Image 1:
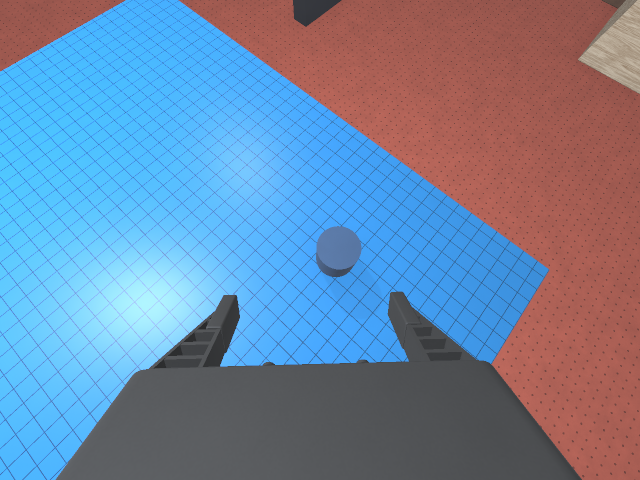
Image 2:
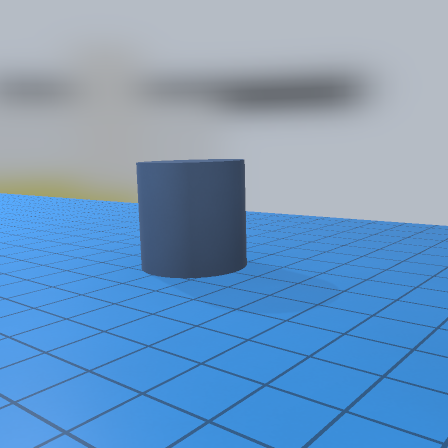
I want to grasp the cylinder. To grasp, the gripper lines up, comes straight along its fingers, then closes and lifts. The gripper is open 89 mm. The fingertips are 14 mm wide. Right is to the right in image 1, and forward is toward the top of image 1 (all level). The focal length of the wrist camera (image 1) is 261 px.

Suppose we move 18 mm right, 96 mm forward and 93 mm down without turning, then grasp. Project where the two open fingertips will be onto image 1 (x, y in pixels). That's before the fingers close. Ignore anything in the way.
(289, 217) and (374, 216)

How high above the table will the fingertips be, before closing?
40 mm

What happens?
A finger catches its edge, and pushes it aside.

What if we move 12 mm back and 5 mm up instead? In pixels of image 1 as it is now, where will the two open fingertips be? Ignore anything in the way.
(234, 327) and (392, 324)

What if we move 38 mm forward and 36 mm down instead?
(256, 258) and (371, 256)

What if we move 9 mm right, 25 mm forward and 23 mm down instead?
(264, 271) and (390, 269)

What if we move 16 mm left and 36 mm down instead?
(230, 309) and (353, 307)
